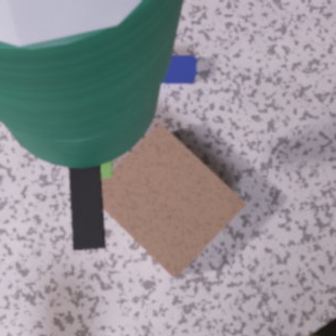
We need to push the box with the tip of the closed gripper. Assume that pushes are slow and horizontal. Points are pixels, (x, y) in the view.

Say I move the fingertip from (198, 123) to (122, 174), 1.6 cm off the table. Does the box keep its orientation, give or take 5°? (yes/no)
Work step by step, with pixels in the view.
In the view, it goes mostly left.
The center of mass is at (166, 201).
The push's line passes above the center of mass.
Pushing left, above the center of mass, turns it counterclockwise.
Answer: no
